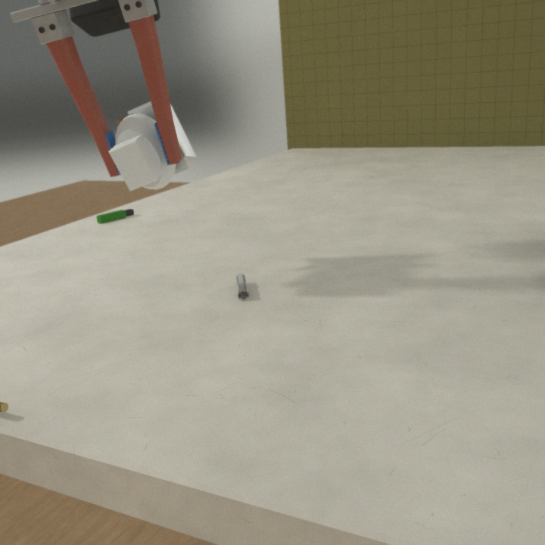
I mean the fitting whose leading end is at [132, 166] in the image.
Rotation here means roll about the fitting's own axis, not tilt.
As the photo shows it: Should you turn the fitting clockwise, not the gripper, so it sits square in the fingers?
yes
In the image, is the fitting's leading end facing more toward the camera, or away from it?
toward
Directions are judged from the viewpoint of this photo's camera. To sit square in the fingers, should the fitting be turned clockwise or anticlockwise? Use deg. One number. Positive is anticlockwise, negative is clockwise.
-10
